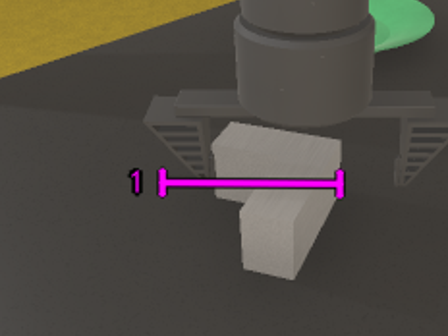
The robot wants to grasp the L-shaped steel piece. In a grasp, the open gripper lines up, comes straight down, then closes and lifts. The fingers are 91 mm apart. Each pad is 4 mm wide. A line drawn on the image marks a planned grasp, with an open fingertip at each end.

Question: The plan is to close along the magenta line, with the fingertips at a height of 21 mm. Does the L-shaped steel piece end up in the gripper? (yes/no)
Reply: yes
